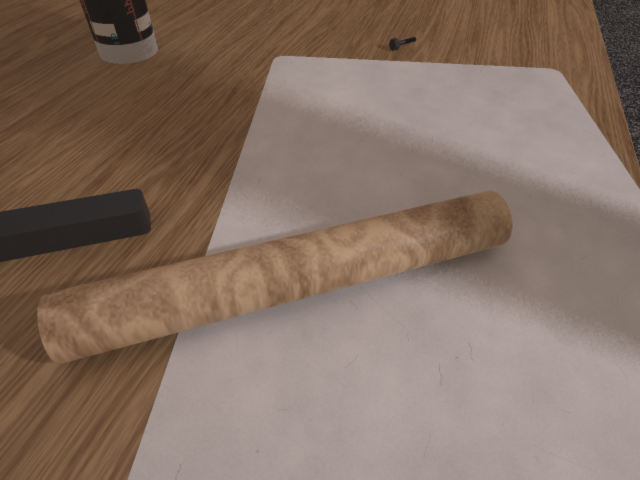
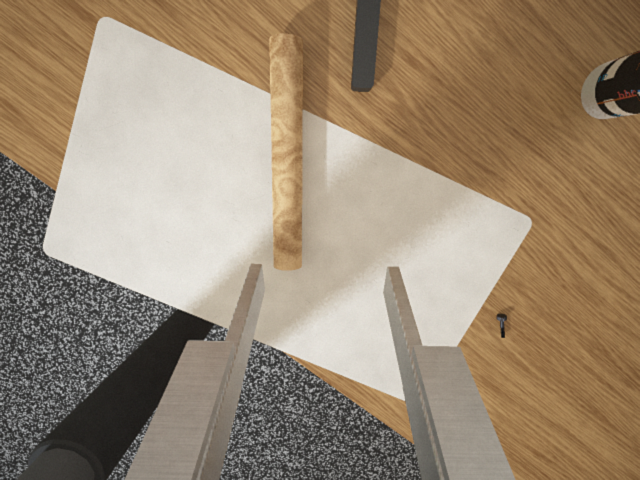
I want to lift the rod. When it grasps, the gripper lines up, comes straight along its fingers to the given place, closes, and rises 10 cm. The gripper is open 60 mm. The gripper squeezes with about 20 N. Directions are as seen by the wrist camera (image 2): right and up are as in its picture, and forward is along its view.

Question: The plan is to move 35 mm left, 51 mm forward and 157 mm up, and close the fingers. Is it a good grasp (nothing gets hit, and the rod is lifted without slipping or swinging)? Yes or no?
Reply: No
